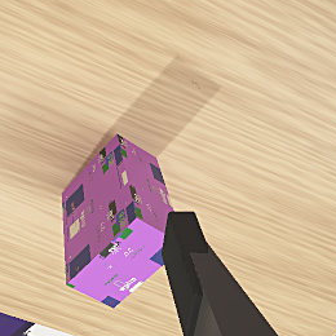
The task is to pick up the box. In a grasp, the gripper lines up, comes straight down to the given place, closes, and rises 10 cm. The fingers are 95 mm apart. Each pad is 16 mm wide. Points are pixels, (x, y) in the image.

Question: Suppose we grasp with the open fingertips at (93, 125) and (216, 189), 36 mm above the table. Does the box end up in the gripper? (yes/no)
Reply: no
